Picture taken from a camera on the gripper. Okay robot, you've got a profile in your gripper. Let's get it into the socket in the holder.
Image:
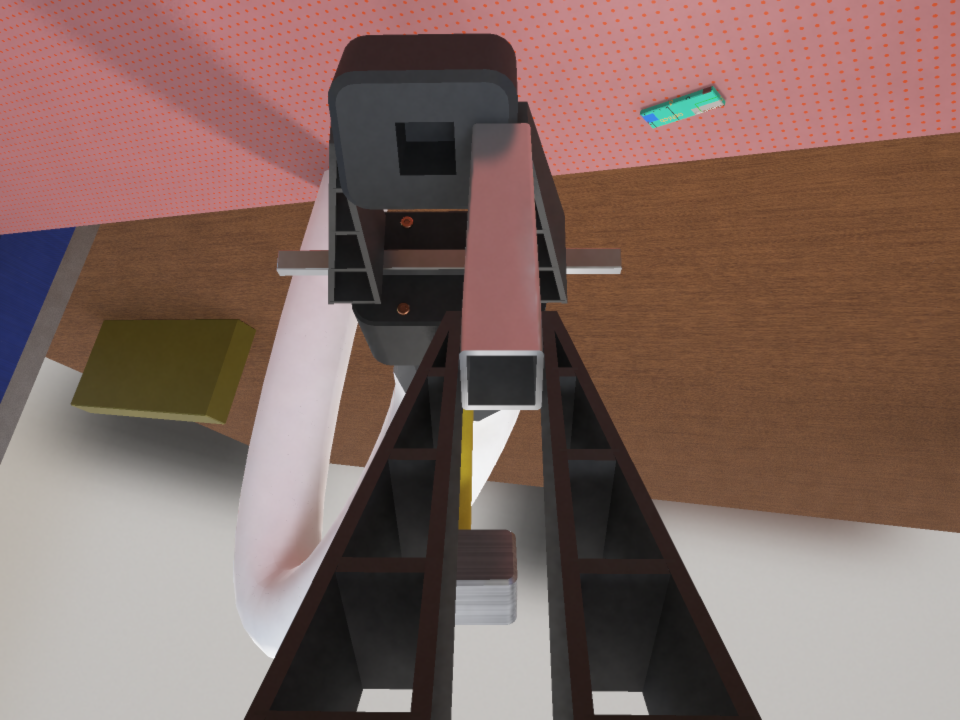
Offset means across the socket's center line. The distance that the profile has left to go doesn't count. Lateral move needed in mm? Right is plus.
-20.0 mm
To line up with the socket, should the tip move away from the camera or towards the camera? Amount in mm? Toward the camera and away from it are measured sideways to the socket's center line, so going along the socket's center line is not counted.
Away, 2.3 mm
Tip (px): [501, 149]
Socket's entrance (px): [426, 149]
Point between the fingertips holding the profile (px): [501, 337]
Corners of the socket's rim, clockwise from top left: [394, 122], [454, 121], [456, 174], [399, 175]
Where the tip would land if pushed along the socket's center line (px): [501, 147]
